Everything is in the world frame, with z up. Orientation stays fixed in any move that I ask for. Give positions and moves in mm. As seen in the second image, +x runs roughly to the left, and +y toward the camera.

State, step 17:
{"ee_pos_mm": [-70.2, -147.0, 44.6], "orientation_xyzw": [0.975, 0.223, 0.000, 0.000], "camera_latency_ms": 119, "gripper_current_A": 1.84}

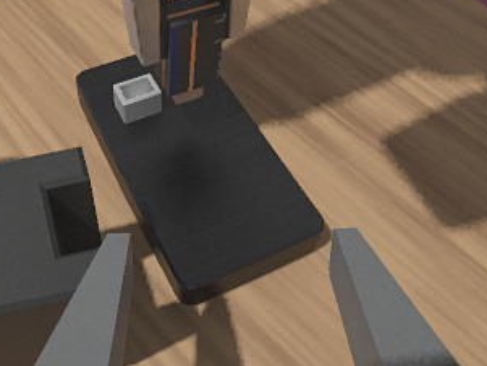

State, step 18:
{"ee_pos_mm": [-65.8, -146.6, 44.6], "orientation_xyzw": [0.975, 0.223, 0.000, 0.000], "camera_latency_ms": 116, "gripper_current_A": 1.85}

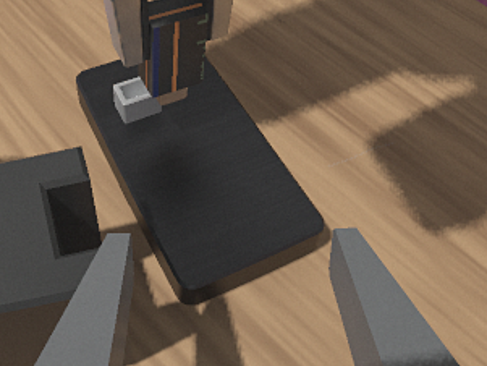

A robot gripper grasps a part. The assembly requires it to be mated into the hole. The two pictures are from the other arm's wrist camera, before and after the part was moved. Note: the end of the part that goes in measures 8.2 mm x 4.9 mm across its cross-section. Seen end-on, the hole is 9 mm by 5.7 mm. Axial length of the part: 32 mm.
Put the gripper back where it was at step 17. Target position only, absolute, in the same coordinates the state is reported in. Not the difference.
[-70.2, -147.0, 44.6]
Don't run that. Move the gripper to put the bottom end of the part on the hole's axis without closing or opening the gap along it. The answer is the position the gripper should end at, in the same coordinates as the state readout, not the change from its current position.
[-56.1, -153.5, 44.6]
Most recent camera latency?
116 ms
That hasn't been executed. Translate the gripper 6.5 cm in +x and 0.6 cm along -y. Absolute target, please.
[-0.8, -152.6, 44.6]
